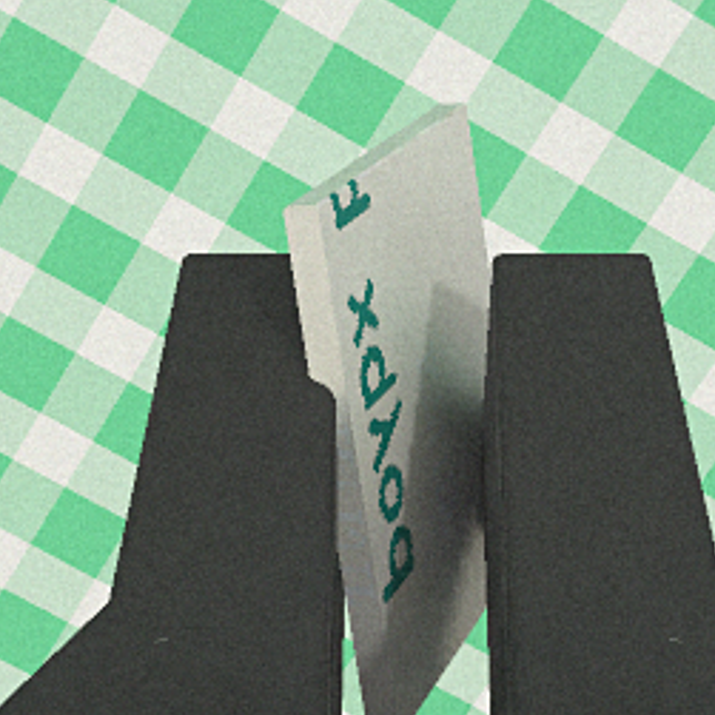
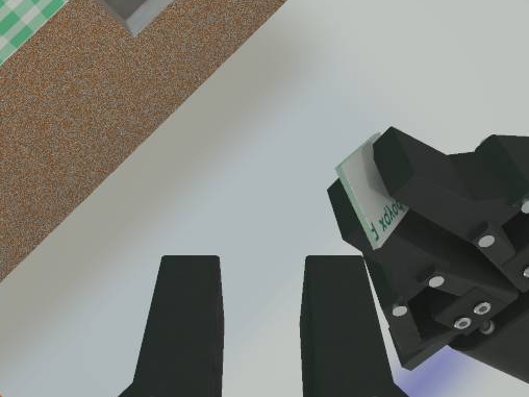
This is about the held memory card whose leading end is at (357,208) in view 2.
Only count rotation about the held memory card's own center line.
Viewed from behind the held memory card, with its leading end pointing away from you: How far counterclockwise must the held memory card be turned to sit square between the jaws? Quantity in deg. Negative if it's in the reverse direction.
-22
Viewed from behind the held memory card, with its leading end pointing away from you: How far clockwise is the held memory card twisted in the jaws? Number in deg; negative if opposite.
-22
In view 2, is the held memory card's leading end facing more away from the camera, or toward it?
Toward
